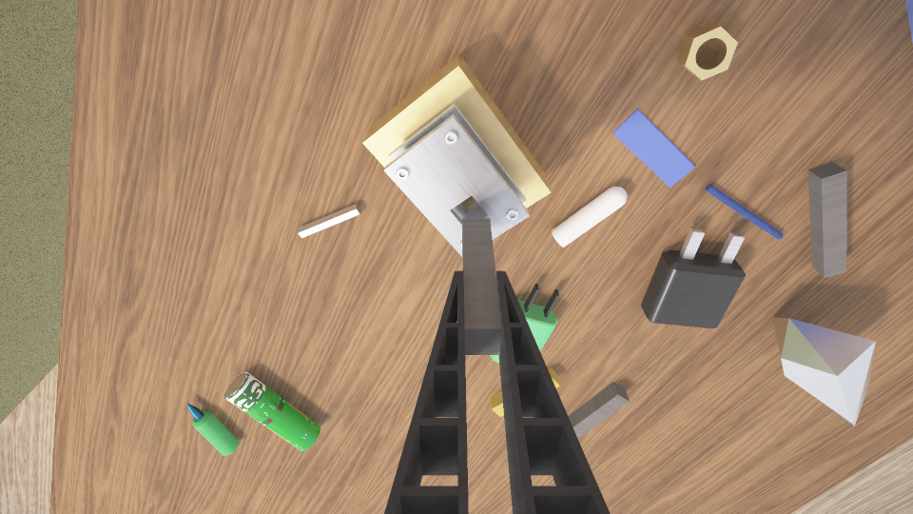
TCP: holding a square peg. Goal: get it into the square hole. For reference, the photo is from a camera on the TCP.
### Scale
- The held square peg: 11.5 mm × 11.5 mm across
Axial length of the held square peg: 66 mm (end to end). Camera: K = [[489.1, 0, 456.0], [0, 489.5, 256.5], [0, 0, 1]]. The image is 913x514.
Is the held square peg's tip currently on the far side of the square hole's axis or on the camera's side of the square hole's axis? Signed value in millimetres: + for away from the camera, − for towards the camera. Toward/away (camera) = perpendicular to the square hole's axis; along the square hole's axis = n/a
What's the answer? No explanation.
4.3
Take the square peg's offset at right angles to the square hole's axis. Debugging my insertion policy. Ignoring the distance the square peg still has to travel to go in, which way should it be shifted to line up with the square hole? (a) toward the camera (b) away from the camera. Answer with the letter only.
a
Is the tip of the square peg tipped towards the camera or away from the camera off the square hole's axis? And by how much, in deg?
Towards, 2.1 degrees
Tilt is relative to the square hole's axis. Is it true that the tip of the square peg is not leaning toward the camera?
No
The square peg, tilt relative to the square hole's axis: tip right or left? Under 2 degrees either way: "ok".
ok
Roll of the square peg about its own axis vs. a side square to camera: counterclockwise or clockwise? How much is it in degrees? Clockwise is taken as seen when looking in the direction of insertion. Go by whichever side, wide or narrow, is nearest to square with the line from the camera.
Clockwise, 4.2 degrees
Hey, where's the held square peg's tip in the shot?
(475, 229)
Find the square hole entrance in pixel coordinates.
(468, 212)
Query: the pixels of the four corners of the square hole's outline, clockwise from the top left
(449, 210), (471, 195), (488, 215), (466, 229)
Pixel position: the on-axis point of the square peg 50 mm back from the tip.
(480, 309)
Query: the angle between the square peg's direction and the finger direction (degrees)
0.0 degrees
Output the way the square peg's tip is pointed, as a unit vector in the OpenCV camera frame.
[0.00, -0.58, 0.81]
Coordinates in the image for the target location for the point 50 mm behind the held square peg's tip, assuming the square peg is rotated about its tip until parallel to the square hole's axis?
(478, 304)
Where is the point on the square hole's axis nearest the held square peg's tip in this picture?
(469, 221)
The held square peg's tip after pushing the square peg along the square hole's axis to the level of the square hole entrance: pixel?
(475, 221)
